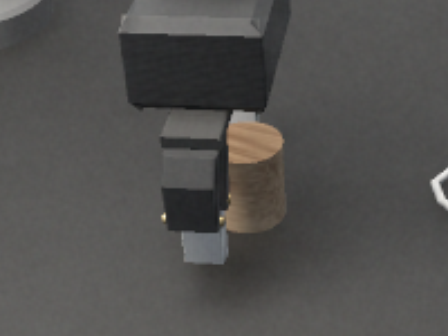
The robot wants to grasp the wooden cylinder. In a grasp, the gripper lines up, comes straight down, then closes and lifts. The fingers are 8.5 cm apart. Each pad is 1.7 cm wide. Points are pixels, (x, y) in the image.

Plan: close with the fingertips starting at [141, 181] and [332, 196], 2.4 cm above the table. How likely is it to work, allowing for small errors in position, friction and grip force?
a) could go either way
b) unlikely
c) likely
a
